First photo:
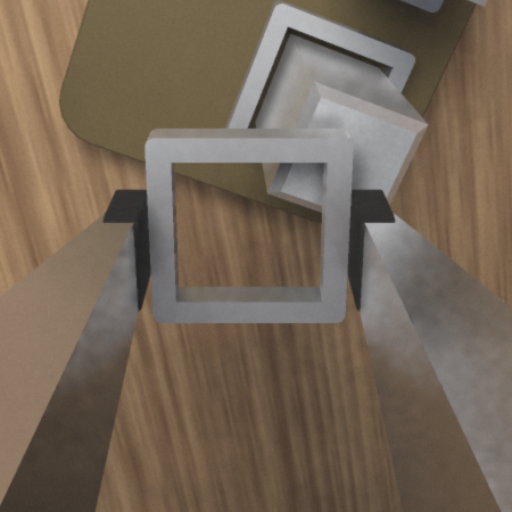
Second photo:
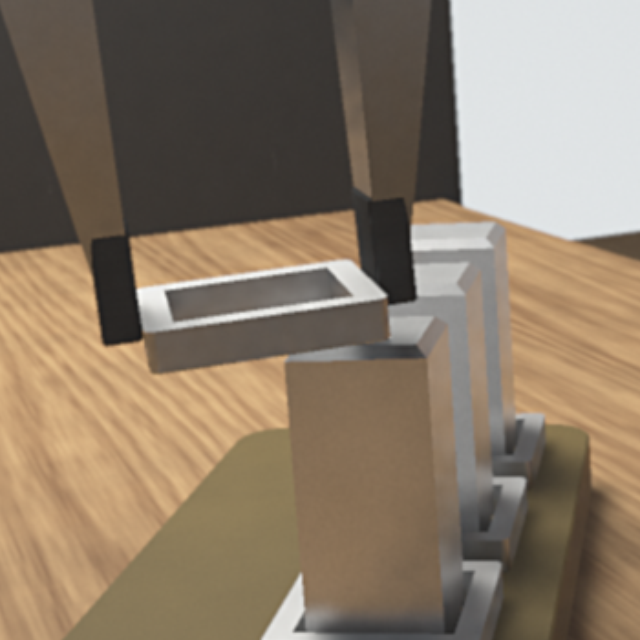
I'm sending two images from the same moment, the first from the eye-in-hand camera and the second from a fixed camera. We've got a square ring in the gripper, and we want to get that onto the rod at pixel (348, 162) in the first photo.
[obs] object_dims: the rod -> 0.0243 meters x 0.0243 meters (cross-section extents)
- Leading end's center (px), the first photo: [249, 221]
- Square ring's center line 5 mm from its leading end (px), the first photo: [249, 231]
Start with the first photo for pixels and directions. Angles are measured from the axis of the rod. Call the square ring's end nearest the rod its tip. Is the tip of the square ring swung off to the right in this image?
Yes.
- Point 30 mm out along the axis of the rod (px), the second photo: [355, 158]
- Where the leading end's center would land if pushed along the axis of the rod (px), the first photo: [248, 213]
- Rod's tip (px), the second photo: [367, 331]
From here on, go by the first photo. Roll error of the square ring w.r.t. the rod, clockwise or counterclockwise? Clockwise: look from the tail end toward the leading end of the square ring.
Counterclockwise
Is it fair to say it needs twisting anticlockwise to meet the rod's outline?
No
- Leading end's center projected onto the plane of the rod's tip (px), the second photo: [262, 357]
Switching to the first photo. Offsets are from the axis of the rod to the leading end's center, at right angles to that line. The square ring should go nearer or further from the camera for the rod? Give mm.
Nearer, 5 mm.
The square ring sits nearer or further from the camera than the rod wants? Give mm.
Further, 5 mm.
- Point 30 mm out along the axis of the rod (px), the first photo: [376, 221]
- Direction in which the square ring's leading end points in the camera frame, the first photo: [0.00, -0.37, 0.93]
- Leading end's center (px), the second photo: [260, 333]
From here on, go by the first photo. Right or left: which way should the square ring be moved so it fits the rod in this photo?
right
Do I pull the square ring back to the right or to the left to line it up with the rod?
right
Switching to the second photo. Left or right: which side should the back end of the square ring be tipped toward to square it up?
Right
